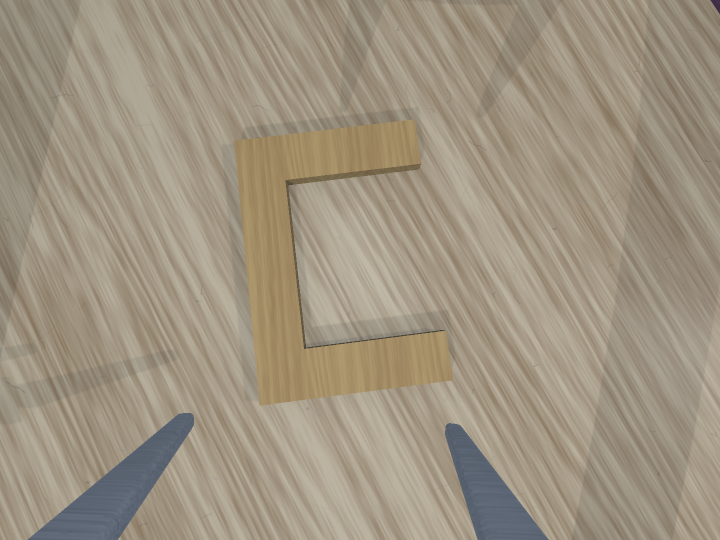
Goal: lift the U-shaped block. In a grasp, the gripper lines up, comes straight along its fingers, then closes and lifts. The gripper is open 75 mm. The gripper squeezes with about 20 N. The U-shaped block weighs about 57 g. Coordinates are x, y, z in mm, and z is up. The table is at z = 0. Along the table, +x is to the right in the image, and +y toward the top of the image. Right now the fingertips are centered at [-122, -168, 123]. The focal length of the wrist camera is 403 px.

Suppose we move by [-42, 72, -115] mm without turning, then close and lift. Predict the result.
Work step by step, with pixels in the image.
Open fingertips: [206, 245] and [331, 250]
Their height above the table: 8 mm
Way in: clear.
The fingers overlap it by 4 mm from their tips.
Width at the pads: 29 mm
Once gripped, the pads press on it about 10° from head-on.
Weight: about 57 g
Center of mass: [319, 260]
The pads can hold that.
Answer: It's held firmly, and lifts cleanly.
